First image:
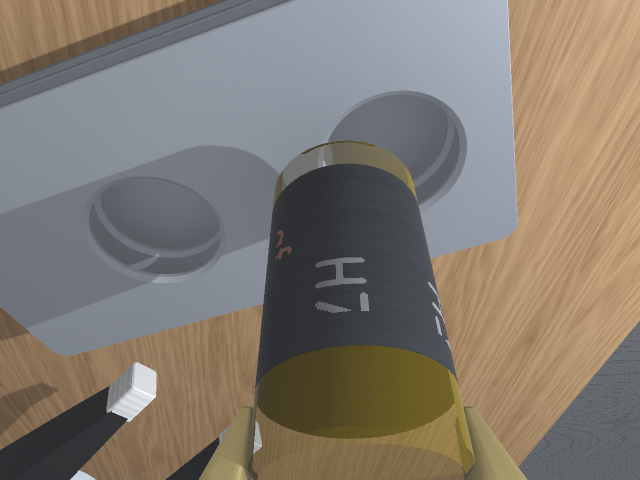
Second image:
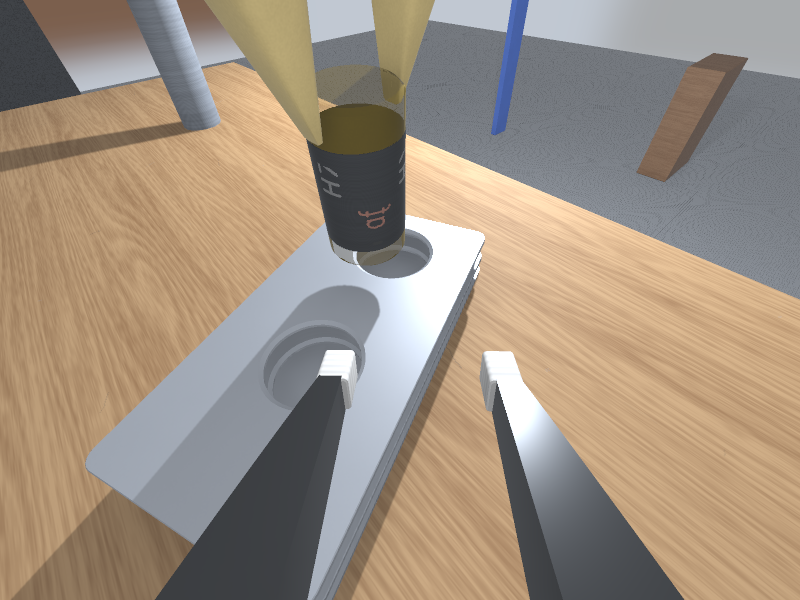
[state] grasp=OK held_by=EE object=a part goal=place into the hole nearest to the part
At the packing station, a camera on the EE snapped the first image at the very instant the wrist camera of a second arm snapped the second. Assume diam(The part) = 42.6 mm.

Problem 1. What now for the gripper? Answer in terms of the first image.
Swing the part's rear end 5.3 deg to the right and 3.9 deg nearer to the camera, pivoting on its leading end. Move the part 17.8 mm to the right and 6.2 mm further from the camera. Then guide it straight in.
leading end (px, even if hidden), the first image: (343, 195)
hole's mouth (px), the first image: (392, 162)
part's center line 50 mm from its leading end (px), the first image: (351, 333)
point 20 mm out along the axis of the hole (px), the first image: (404, 196)
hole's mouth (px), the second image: (392, 251)
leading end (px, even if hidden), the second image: (368, 240)
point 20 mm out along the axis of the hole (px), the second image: (391, 225)
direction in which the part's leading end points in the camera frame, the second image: [0.01, 0.60, 0.80]
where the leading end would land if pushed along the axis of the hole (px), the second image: (371, 265)
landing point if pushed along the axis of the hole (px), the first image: (337, 162)
